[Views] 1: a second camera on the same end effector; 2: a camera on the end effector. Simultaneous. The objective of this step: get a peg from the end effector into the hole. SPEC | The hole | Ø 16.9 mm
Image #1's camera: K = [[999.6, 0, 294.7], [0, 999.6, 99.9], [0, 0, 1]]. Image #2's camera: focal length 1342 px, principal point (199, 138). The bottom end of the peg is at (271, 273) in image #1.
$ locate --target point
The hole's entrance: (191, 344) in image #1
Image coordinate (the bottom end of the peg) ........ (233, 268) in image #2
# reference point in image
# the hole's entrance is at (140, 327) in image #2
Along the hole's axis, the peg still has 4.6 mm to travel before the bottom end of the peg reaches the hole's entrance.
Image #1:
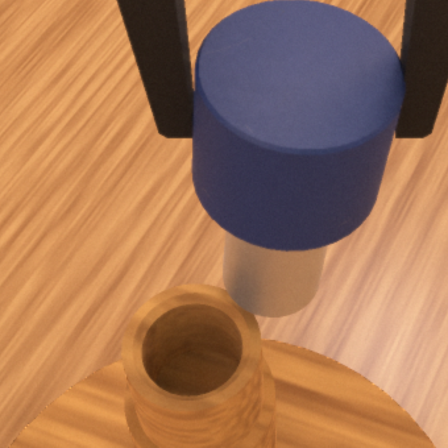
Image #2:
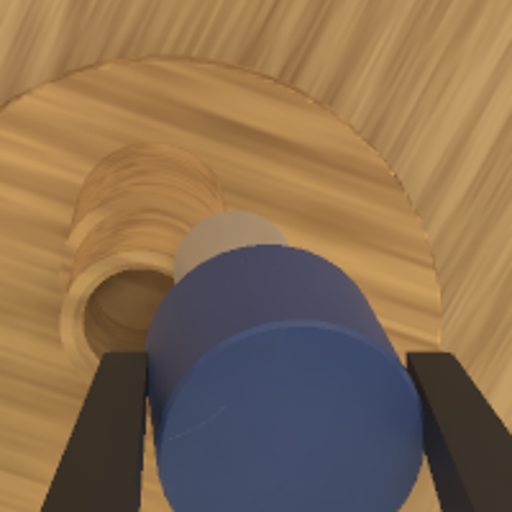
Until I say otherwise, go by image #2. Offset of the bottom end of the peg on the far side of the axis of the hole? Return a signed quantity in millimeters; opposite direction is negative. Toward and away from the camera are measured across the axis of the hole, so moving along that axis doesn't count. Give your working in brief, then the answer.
Image #2: leading end at (233, 268), hole at (140, 327)
Image #1: leading end at (271, 273), hole at (191, 344)
Let g be the gap along the axis, d the offset away from image #2's camera, and s the offset to the right in image #2
s ≈ 12.9 mm
In image #2 it looks -9.3 mm out along the axis: 0.4 g + 0.91 d - 0.07 s = -9.3
In image #1 it looks 9.0 mm out along the axis: 0.47 g - 0.86 d - 0.21 s = 9.0
Solving: g = 4.4 mm, d = -11.2 mm
So: -11.2
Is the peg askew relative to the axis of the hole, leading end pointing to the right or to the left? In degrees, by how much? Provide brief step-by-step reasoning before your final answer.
Leading end at (233, 268)
50 mm back along its center line: (291, 445)
If it were straight, that would be at (245, 446)
The difference has a component of 46.3 px to the right
At about 9.77 px/mm, that's 46.3 / 9.77 = 4.7 mm
Its back end leans asin(4.7 / 50) = 5° that way, so its leading end points to the left
So: 5° left
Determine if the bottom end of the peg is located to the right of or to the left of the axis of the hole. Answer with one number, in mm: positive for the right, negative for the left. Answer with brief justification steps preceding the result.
Leading end at (233, 268), hole at (140, 327)
Gap along the axis ≈ 4.6 mm
Pushed straight in, it lands at (232, 256)
Its miss has a component of 90.3 px to the right
Scale that way ≈ 7.02 px/mm
Offset = 90.3 / 7.02 = 12.9 mm
So: +12.9
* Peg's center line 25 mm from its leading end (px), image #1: (284, 186)
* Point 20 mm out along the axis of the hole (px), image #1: (181, 281)
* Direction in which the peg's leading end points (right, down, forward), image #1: [-0.09, 0.66, 0.75]
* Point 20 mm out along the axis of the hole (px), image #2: (133, 390)
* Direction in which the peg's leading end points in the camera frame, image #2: [-0.09, -0.27, 0.96]
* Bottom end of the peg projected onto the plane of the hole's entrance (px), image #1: (271, 287)
